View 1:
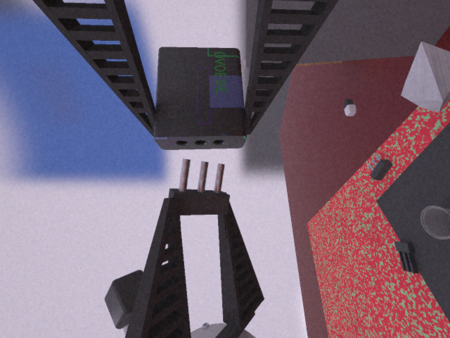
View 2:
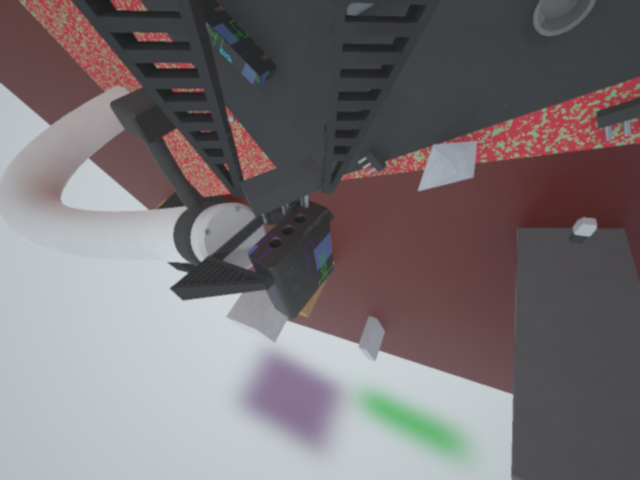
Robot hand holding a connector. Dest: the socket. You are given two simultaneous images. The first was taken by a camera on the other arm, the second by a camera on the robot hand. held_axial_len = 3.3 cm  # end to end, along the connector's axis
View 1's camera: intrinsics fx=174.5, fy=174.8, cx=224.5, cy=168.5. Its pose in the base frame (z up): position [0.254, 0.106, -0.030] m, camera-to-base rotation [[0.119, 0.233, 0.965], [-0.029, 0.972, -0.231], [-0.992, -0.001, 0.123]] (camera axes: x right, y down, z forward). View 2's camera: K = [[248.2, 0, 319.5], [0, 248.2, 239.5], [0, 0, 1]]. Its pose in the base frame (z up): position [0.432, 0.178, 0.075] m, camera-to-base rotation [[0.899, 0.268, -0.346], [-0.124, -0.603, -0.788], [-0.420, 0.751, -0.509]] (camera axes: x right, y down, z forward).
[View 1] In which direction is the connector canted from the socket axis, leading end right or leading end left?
Right
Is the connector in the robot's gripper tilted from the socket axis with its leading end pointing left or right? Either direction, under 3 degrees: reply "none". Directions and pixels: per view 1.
Right
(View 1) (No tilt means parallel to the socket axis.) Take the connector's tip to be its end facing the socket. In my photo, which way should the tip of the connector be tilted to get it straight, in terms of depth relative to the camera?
Away from the camera
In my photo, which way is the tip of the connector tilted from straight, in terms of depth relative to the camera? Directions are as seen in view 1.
Toward the camera
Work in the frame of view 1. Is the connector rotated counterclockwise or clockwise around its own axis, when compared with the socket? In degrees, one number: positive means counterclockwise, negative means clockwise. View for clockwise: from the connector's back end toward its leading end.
-26.3
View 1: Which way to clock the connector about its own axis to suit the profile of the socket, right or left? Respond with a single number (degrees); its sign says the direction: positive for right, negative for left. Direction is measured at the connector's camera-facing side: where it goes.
-26.3
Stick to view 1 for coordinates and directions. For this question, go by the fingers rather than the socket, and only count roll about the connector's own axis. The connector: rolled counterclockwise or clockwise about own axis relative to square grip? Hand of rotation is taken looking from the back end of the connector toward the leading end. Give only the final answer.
Counterclockwise
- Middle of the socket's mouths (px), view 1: (200, 142)
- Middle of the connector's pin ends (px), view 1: (205, 161)
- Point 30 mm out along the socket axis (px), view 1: (201, 188)
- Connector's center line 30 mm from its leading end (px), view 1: (198, 207)
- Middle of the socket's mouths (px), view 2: (288, 230)
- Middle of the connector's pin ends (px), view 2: (286, 212)
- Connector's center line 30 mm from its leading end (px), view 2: (282, 181)
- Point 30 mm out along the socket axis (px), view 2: (277, 191)
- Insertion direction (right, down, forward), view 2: [0.09, 0.66, 0.75]
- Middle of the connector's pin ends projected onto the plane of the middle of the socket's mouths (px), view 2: (290, 227)
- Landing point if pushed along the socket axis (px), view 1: (204, 142)
